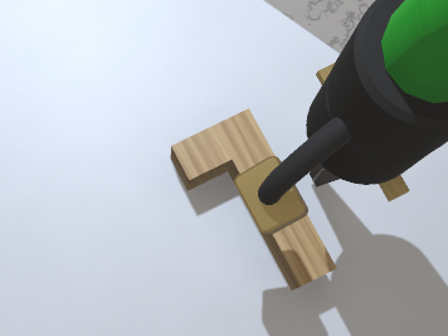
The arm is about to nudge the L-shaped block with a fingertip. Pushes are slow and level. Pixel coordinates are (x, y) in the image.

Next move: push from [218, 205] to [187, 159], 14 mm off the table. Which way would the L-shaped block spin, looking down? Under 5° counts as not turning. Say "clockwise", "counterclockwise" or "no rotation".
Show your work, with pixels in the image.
In the image, it goes mostly up.
The center of mass is at [255, 191].
The push's line passes left of the center of mass.
Pushing up, left of the center of mass, turns it clockwise.
Answer: clockwise
